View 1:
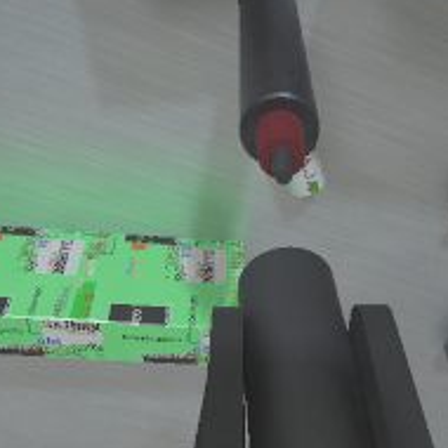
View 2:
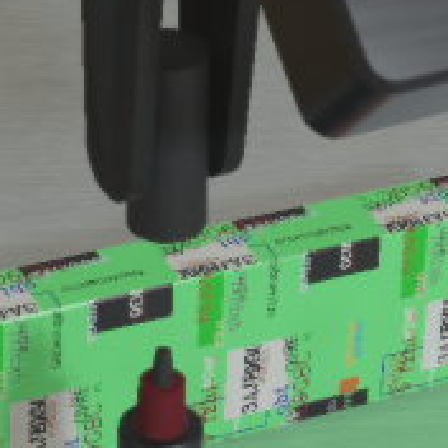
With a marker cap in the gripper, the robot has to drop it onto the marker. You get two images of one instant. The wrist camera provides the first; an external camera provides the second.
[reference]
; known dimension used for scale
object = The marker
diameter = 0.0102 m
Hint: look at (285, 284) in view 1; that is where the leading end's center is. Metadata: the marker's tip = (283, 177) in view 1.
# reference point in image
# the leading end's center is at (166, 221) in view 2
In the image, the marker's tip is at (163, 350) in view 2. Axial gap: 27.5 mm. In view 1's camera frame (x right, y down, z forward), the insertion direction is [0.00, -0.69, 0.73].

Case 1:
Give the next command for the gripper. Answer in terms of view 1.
Tilt the marker cap's rear end 2.9° to the left, pivoting on its leading end. Move the marker cap 1.4 mm to the right and 2.3 mm nearer to the camera. Then push it straight on.

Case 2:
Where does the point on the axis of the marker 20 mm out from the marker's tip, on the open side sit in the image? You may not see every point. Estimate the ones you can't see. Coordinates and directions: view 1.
(290, 243)

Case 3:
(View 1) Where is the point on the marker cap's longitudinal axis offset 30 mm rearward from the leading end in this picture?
(310, 438)

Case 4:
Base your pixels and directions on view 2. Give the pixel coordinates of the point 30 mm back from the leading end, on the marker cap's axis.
(167, 86)

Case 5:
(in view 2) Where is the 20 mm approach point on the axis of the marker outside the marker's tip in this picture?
(166, 262)

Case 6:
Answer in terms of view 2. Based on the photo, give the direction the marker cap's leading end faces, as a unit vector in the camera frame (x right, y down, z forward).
[-0.04, 0.88, 0.47]

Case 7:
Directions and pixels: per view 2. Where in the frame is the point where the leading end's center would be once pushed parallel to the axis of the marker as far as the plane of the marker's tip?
(162, 342)

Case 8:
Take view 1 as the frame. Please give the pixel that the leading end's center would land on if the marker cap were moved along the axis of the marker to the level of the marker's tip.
(277, 189)
